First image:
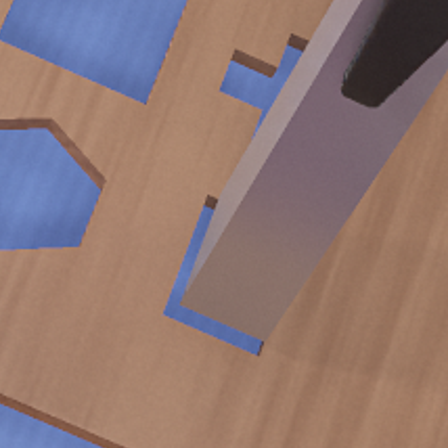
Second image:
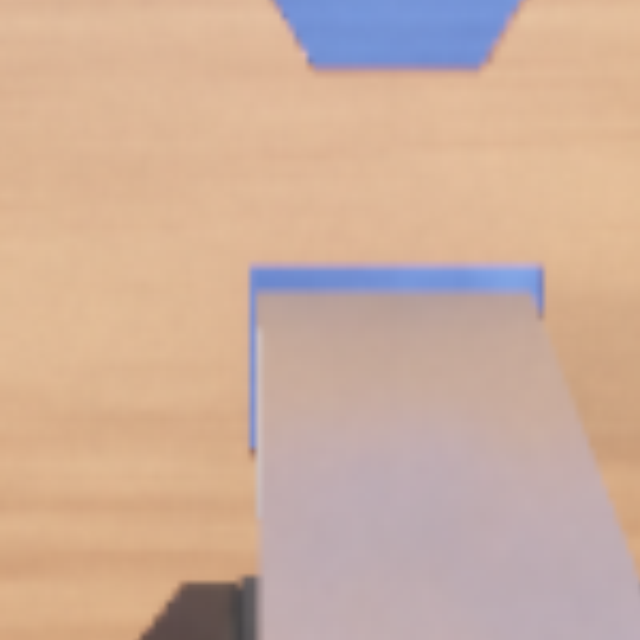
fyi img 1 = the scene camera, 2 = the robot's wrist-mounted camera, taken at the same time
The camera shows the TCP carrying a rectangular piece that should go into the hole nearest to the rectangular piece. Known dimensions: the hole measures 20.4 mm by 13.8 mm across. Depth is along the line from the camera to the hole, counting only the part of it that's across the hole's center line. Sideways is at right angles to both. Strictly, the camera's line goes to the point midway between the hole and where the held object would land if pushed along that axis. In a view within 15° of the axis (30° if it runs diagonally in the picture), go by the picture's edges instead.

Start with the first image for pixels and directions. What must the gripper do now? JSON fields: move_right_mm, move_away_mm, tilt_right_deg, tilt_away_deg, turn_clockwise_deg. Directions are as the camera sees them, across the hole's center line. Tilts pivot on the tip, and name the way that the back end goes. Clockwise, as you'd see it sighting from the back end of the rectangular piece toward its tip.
{"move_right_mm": -0.5, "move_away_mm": 0.2, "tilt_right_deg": 0, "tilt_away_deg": 0, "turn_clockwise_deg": 0}
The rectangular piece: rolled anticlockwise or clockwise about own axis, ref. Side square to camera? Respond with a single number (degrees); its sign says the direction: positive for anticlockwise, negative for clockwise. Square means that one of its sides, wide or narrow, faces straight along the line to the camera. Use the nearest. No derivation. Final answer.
10.1
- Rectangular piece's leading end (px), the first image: [242, 266]
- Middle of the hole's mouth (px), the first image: [233, 274]
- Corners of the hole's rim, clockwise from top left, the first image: [207, 194], [301, 235], [259, 356], [162, 314]
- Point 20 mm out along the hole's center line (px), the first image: [280, 198]
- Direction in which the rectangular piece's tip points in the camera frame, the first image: [-0.27, 0.47, 0.84]
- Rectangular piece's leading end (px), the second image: [393, 379]
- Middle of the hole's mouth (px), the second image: [396, 362]
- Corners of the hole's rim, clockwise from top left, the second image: [249, 265], [544, 265], [541, 458], [249, 458]
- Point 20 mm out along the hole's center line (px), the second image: [408, 435]
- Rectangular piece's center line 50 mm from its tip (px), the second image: [430, 595]
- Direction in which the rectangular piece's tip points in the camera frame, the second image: [0.00, -0.21, 0.98]
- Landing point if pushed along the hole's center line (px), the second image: [392, 369]
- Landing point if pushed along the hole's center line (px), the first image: [236, 277]
